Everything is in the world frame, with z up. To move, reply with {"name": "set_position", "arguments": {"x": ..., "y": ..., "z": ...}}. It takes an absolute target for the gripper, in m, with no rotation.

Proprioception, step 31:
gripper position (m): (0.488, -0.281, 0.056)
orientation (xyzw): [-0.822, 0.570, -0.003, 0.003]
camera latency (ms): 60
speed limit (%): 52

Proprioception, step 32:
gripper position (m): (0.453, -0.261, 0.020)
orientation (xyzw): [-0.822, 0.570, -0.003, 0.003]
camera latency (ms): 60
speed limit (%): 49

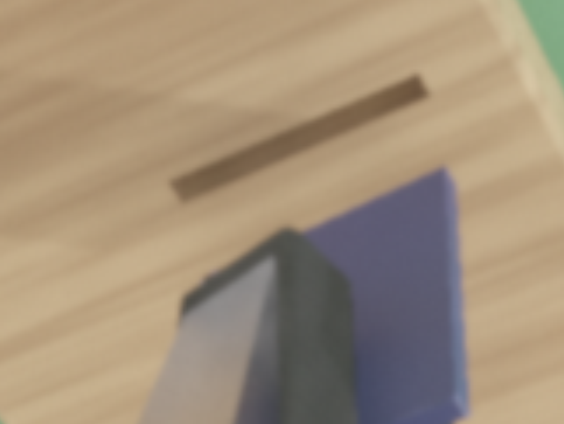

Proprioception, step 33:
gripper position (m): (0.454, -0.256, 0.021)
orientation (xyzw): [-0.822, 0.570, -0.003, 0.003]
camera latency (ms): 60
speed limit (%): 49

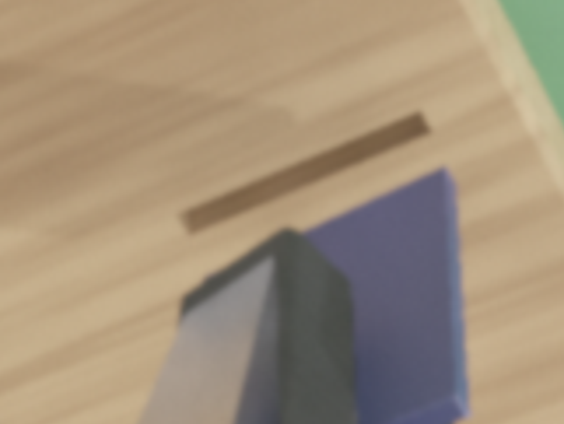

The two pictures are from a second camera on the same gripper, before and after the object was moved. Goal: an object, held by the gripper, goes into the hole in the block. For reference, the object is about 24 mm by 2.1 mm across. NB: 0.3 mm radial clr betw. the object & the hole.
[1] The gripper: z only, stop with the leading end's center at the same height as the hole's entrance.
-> {"name": "set_position", "arguments": {"x": 0.454, "y": -0.256, "z": 0.015}}
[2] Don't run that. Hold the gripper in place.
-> {"name": "set_position", "arguments": {"x": 0.454, "y": -0.256, "z": 0.021}}
